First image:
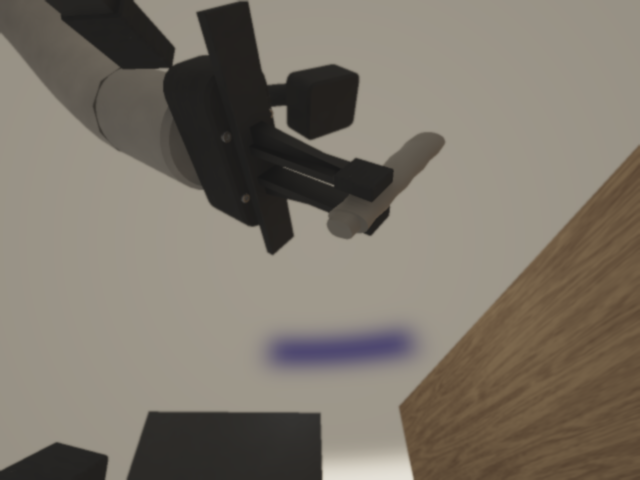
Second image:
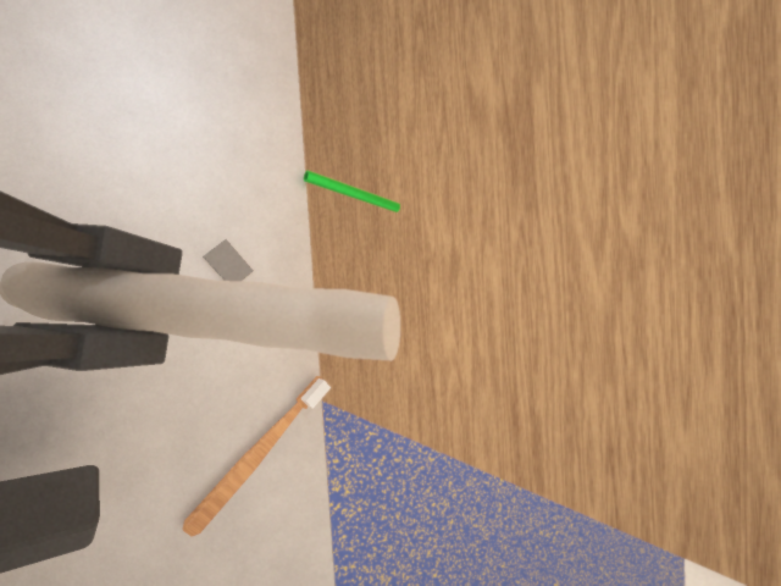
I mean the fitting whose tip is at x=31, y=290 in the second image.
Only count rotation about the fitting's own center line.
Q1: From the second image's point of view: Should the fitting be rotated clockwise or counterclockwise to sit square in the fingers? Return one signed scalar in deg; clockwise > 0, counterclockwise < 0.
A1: -15
